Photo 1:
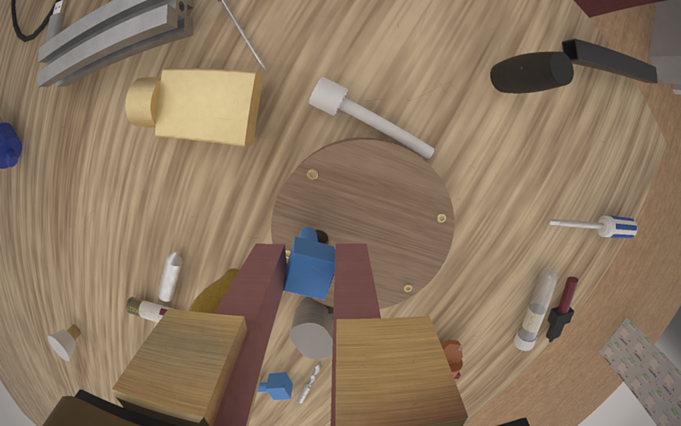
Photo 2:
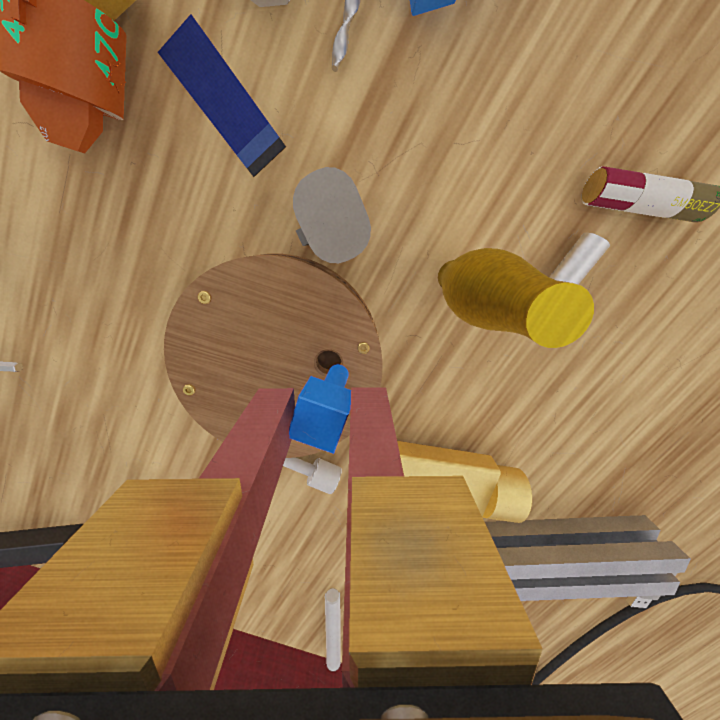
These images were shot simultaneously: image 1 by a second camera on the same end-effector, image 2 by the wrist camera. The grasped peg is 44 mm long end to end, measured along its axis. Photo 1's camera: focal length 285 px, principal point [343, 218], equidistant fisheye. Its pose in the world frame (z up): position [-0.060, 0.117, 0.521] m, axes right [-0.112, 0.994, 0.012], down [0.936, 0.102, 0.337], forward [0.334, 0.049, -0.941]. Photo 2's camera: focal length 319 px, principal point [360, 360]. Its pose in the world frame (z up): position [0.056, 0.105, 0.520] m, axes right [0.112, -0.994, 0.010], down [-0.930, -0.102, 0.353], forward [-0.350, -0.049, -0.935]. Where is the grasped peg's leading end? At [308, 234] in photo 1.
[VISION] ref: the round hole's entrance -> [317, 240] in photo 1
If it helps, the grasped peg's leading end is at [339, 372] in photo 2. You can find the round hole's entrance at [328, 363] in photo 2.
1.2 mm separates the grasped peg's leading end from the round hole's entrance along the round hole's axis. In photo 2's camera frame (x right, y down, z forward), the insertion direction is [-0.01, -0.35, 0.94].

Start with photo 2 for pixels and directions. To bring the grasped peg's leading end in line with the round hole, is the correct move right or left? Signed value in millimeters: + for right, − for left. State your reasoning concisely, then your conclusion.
Tip at [339, 372], round hole at [328, 363]
Gap along the axis ≈ 1.2 mm
Pushed straight in, it lands at [339, 371]
Its miss has a component of 11.9 px right
Scale that way ≈ 2.19 px/mm
Offset = 11.9 / 2.19 = 5.4 mm
Final answer: -5.4
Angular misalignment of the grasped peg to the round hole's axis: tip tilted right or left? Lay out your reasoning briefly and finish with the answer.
Tip at [339, 372]
30 mm back along its center line: [325, 405]
If it were straight, that would be at [334, 404]
The difference has a component of 9.3 px left
At about 2.72 px/mm, that's 9.3 / 2.72 = 3.4 mm
Its rear end leans asin(3.4 / 30) = 7° that way, so its tip points right
Final answer: right
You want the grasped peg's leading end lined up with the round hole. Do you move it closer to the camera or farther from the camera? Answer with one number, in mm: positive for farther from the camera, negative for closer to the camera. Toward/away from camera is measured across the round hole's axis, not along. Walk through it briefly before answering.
Photo 2: tip at [339, 372], round hole at [328, 363]
Photo 1: tip at [308, 234], round hole at [317, 240]
Let g be the gap along the axis, d the offset away from photo 2's camera, and s the offset to the right in photo 2
s ≈ 5.4 mm
In photo 2 it looks 3.1 mm out along the axis: 0.37 g + 0.93 d - 0.05 s = 3.1
In photo 1 it looks -2.4 mm out along the axis: 0.41 g - 0.91 d = -2.4
Solving: g = 1.2 mm, d = 3.2 mm
Final answer: -3.2
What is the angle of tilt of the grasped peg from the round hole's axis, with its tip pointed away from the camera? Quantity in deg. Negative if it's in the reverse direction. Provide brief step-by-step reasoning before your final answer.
Tip at [339, 372]
30 mm back along its center line: [325, 405]
If it were straight, that would be at [334, 404]
The difference has a component of 2.5 px farther from the camera
At about 2.4 px/mm, that's 2.5 / 2.4 = 1.0 mm
Its rear end leans asin(1.0 / 30) = 2° that way, so its tip points closer to the camera
Final answer: -2
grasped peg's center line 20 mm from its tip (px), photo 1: [308, 250]
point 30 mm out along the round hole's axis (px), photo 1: [312, 269]
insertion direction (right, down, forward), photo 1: [-0.01, -0.34, 0.94]
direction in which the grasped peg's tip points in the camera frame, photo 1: [-0.13, -0.32, 0.94]
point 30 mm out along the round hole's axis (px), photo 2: [322, 393]
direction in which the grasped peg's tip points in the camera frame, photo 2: [0.11, -0.36, 0.93]
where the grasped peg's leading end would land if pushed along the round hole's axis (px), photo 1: [308, 233]
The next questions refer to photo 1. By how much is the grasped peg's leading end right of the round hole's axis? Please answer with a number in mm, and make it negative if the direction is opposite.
-5.6
